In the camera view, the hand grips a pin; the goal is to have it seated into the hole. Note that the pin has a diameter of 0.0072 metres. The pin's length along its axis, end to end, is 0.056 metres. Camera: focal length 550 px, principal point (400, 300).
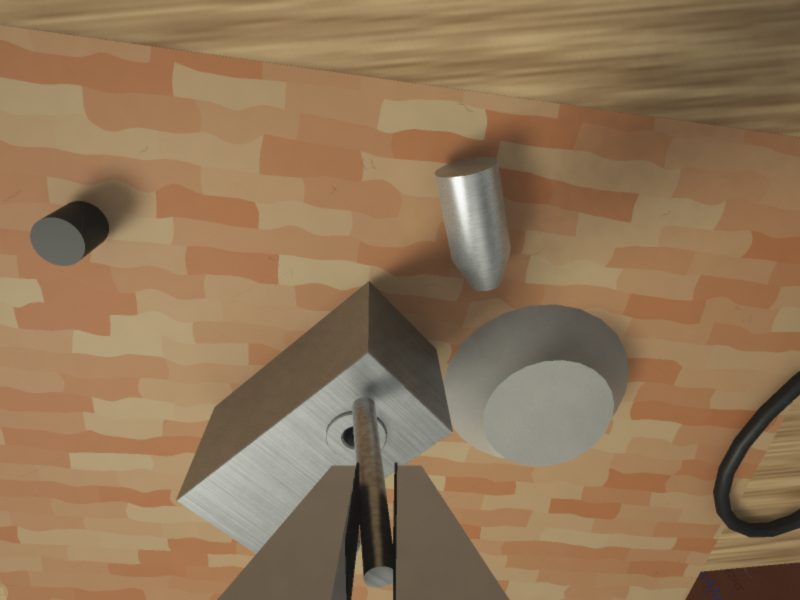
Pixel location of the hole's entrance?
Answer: (356, 437)
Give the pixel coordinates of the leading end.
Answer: (363, 406)
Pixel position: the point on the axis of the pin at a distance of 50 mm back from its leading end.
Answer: (377, 551)
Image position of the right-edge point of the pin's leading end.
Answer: (375, 406)
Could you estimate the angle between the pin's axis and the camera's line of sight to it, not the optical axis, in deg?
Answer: 40 deg
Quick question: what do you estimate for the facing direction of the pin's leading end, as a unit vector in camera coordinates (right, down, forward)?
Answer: [-0.12, -0.49, 0.87]
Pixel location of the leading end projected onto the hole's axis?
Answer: (356, 444)
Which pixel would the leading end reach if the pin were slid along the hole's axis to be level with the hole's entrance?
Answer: (363, 400)
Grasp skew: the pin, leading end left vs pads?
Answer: Yes
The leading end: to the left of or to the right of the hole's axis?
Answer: Right
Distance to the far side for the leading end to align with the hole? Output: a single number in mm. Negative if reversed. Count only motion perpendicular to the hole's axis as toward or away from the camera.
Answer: 14.9
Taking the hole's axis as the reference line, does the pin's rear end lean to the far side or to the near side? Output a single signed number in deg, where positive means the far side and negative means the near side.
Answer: 3
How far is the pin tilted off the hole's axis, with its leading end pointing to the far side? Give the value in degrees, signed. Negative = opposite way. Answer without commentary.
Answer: -3
